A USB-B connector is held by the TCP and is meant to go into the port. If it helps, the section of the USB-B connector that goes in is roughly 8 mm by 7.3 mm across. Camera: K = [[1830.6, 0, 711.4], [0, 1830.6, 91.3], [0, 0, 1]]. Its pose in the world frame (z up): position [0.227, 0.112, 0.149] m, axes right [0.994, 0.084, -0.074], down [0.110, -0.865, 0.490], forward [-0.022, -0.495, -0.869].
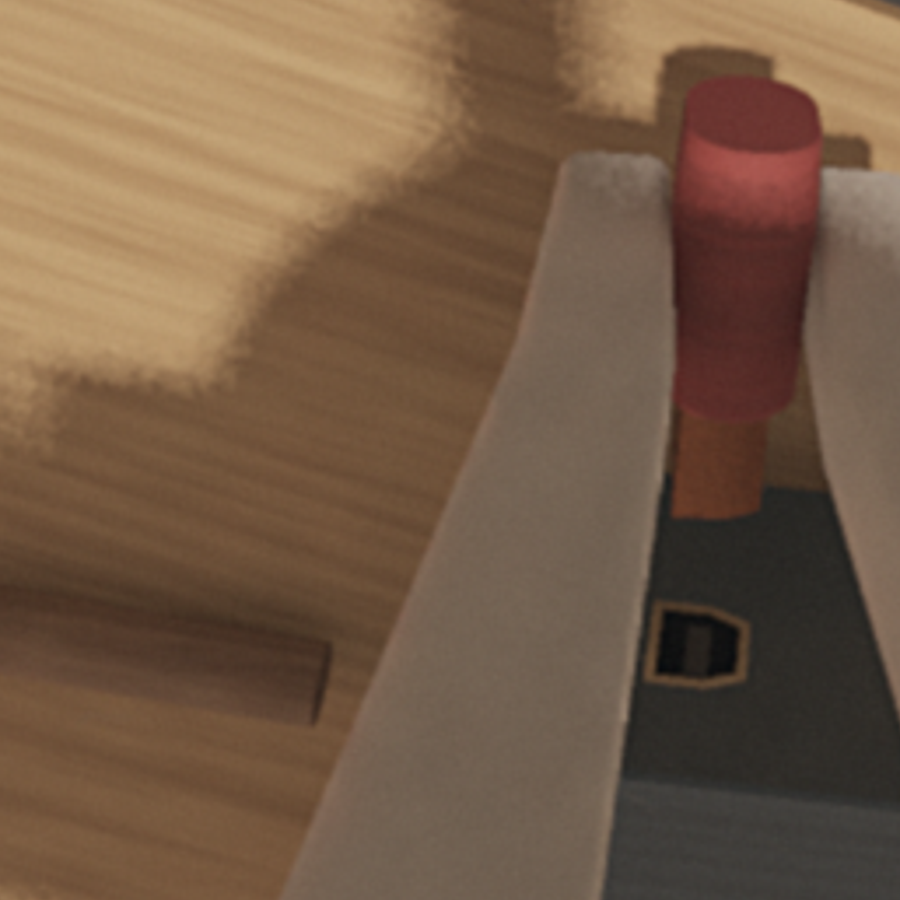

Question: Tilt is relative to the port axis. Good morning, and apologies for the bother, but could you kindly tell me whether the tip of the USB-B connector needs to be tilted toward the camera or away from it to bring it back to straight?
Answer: Away
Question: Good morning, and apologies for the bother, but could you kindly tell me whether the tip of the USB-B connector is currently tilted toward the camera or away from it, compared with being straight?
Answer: Toward
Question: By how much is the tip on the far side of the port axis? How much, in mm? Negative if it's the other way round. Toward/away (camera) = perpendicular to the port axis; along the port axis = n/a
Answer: -4.0
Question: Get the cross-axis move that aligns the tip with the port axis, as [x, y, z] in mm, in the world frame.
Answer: [0.2, 0.0, -4.0]
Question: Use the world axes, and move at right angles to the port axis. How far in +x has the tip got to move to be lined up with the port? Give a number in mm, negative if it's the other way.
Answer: 0.2
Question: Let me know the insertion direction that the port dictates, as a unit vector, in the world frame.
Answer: [0.00, -1.00, 0.00]
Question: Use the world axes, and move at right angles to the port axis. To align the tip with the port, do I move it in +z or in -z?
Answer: -z
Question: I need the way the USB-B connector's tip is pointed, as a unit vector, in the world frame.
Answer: [0.01, -1.00, 0.08]
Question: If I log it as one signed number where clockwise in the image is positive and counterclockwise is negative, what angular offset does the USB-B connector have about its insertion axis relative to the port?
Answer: -6°
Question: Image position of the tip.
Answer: (714, 490)
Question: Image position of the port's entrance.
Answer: (698, 645)
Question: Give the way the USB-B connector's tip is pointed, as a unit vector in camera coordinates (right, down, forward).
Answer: [-0.08, 0.90, 0.43]
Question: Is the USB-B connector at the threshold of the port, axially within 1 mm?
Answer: no
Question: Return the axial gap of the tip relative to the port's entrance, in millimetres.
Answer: 22.8
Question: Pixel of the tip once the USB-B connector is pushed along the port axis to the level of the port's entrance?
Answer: (693, 678)
